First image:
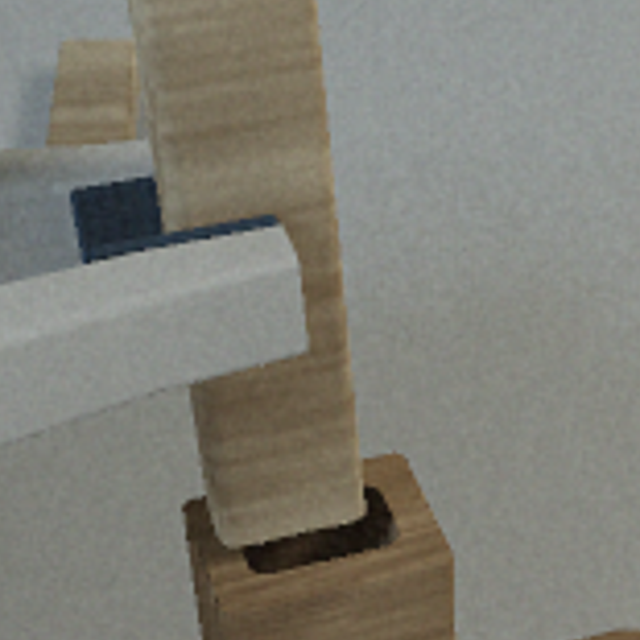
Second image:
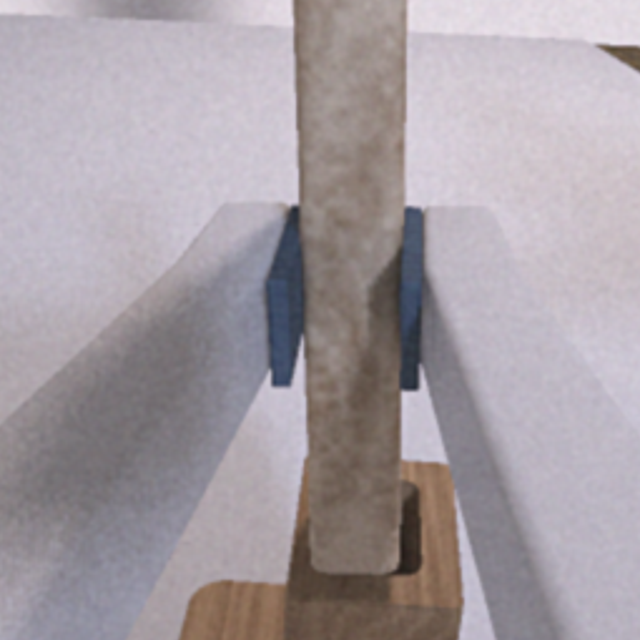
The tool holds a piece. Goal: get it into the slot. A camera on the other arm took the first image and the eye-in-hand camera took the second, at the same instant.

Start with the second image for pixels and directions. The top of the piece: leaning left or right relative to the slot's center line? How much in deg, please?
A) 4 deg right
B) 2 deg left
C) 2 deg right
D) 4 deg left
D
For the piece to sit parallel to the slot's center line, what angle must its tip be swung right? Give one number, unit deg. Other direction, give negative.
-4
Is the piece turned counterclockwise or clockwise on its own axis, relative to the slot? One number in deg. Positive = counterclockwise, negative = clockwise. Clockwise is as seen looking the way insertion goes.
-1
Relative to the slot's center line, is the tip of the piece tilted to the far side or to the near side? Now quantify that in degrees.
0 deg
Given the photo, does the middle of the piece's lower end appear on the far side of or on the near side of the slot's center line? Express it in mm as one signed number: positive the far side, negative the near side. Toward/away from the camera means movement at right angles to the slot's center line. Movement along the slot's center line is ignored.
-3.1
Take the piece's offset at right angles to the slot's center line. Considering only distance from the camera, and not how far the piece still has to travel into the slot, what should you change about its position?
Move it farther from the camera
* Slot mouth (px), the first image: (316, 529)
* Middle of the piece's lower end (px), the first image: (286, 512)
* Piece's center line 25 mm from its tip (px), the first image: (266, 352)
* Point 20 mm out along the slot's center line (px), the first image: (305, 410)
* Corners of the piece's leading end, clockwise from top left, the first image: (212, 505), (342, 477), (361, 520), (228, 550)
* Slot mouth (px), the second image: (377, 522)
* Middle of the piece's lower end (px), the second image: (358, 527)
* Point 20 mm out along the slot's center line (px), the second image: (389, 403)
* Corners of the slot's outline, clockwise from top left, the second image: (337, 474), (419, 480), (423, 577), (328, 571)
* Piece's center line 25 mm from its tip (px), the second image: (356, 371)
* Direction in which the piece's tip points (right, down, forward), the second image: [-0.01, 0.92, 0.40]
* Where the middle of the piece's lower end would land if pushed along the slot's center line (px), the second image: (357, 536)
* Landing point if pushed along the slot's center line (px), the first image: (287, 521)
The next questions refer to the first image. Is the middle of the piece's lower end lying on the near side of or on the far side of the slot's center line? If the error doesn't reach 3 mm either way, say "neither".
neither
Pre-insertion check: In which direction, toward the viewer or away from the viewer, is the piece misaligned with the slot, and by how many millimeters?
Away from the viewer, 2.0 mm
